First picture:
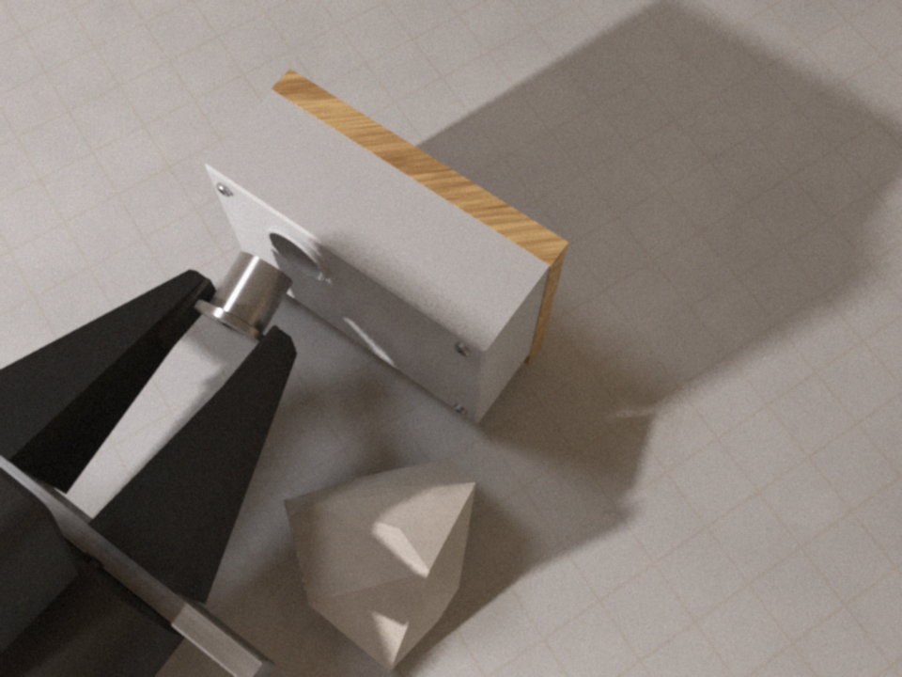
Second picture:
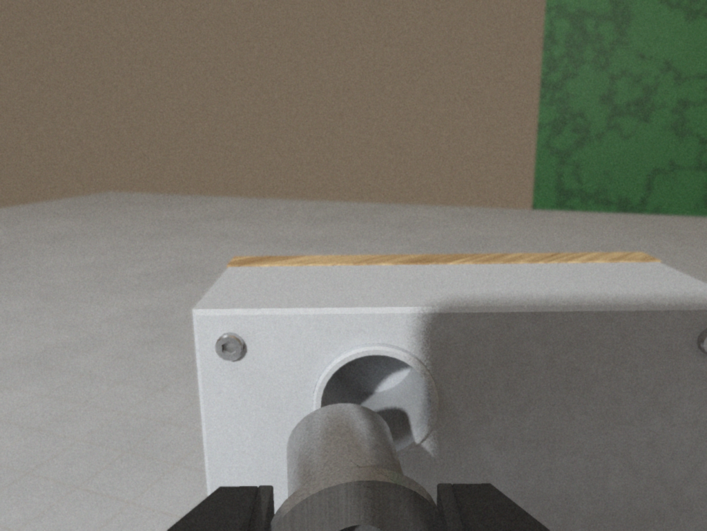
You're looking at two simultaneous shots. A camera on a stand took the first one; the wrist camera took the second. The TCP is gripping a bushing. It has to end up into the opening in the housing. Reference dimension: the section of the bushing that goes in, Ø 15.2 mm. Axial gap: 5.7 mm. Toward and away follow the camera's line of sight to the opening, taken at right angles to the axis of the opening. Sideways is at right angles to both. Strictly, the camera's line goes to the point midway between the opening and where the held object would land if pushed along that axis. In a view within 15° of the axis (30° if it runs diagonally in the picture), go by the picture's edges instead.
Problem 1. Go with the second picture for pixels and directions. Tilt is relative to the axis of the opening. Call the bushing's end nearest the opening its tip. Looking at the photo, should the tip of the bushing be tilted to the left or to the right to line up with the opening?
To the right.
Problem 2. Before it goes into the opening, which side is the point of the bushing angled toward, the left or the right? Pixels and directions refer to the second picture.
It's angled toward the left.
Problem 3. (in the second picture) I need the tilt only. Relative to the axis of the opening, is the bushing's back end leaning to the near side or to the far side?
Far side
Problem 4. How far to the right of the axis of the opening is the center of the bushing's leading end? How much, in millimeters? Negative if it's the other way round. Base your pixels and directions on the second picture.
-5.4
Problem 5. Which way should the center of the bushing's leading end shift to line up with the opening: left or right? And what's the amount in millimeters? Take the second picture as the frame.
5.4 mm right
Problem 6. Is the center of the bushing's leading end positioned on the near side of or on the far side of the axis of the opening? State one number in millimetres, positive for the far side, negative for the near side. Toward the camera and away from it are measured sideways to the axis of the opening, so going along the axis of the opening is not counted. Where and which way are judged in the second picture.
3.3
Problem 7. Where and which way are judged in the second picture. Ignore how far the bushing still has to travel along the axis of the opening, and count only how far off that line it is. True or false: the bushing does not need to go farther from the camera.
True
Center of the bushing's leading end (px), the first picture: (266, 267)
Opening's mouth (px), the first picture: (295, 255)
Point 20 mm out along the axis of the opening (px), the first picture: (244, 316)
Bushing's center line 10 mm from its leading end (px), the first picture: (246, 301)
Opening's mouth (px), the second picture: (375, 406)
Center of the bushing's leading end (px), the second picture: (340, 448)
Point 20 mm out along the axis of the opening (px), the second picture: (383, 489)
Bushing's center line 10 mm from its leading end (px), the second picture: (348, 500)
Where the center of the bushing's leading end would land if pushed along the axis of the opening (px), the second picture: (340, 427)
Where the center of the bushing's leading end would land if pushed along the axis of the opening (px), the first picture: (280, 250)
